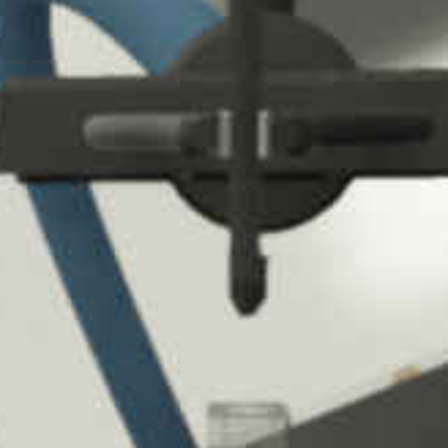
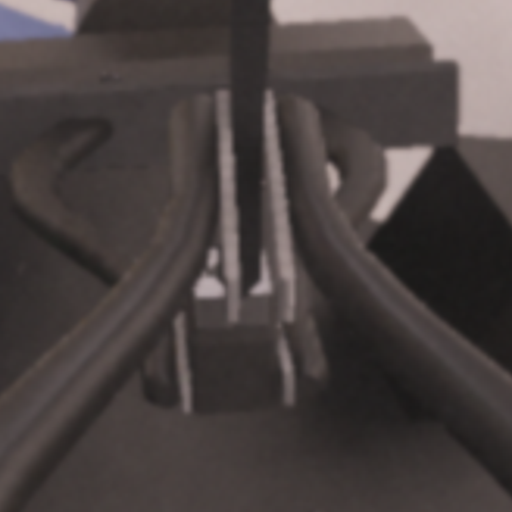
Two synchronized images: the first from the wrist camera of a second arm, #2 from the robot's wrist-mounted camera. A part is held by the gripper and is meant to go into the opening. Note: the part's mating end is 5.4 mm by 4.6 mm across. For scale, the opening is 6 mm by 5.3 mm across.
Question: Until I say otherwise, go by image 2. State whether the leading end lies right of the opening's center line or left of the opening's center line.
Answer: Right
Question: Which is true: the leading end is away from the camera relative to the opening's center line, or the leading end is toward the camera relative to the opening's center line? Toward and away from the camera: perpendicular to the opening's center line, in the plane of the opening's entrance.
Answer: Toward
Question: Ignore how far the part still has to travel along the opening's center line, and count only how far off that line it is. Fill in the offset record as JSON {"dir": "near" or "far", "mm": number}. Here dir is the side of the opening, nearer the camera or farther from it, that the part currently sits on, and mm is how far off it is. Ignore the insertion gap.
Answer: {"dir": "near", "mm": 13.5}
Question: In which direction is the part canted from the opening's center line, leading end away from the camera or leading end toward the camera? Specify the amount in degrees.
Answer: Toward, 3.5°
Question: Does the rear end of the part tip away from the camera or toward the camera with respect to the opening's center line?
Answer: Away
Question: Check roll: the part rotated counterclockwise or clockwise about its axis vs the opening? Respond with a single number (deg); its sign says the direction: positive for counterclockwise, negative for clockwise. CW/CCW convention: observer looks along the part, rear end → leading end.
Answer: -4.5
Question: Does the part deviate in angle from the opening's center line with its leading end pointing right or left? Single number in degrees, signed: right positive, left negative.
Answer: -1.1
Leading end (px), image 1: (245, 315)
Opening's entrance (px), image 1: (247, 409)
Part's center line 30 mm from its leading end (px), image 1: (245, 86)
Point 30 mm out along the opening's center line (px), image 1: (253, 164)
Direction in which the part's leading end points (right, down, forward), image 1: [0.02, 0.96, 0.27]
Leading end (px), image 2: (241, 293)
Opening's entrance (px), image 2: (230, 270)
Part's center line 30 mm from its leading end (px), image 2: (246, 90)
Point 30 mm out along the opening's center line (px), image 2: (229, 98)
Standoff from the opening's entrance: 10.0 mm
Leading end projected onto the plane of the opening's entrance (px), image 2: (241, 349)
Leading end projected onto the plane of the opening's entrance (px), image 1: (243, 386)
